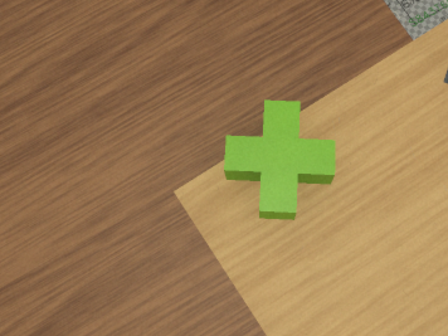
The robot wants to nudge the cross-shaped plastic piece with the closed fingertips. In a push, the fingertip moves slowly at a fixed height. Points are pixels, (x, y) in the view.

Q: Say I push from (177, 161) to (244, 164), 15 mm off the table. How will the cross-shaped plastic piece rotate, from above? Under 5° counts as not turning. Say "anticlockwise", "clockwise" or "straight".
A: straight
